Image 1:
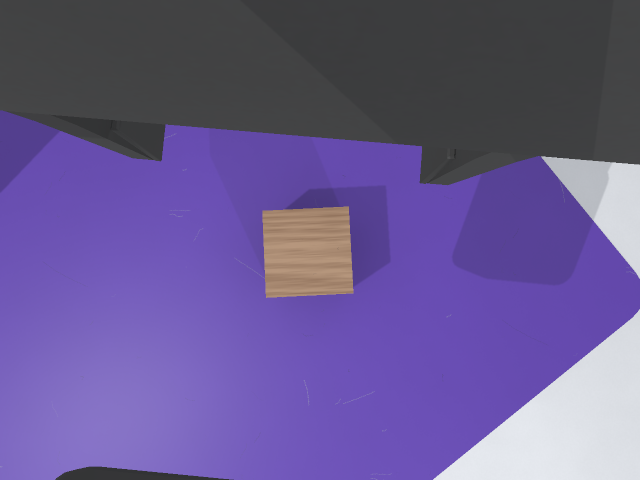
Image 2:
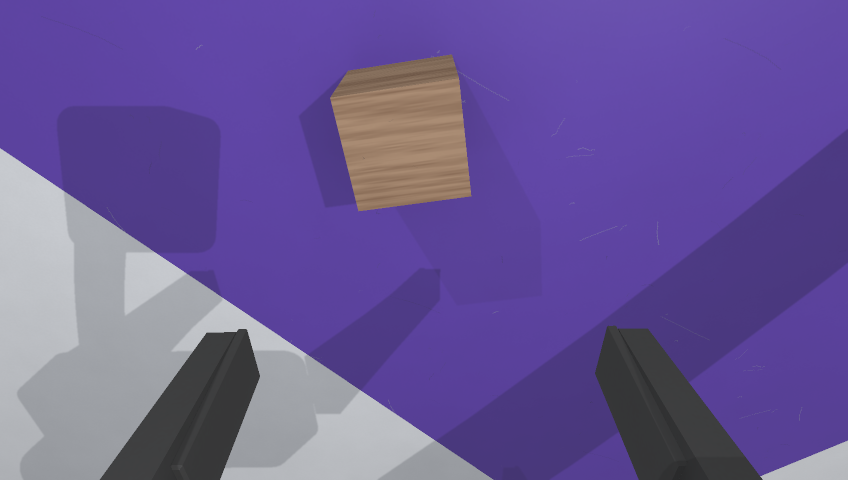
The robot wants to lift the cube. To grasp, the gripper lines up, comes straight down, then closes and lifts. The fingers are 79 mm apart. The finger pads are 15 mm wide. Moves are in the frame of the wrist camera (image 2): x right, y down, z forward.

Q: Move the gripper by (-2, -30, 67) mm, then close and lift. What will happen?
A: The fingers miss it, and close on air.

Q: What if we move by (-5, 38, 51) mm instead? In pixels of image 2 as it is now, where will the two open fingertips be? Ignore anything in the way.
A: (294, 428) and (527, 426)

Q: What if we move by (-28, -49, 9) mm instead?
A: (153, 146) and (472, 142)

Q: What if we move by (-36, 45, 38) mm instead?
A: (183, 467) and (437, 465)

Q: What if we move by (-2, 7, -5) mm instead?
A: (237, 391) and (601, 388)

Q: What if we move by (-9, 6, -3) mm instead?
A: (210, 381) and (564, 378)
